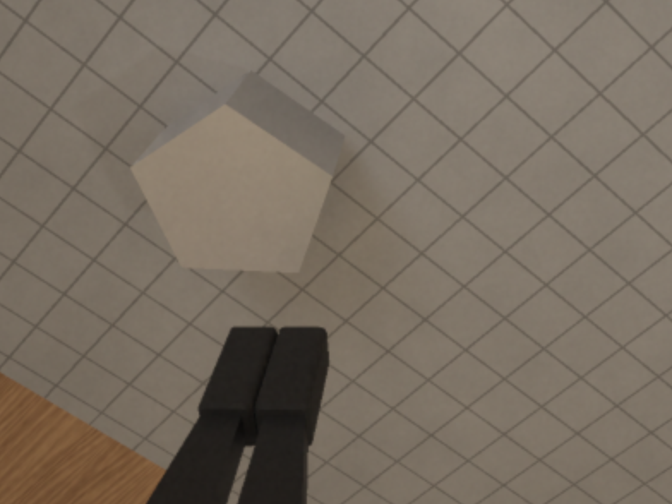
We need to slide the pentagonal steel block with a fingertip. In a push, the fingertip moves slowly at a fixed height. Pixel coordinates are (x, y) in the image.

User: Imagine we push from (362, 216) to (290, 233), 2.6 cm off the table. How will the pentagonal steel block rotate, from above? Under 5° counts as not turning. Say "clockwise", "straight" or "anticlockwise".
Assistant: clockwise
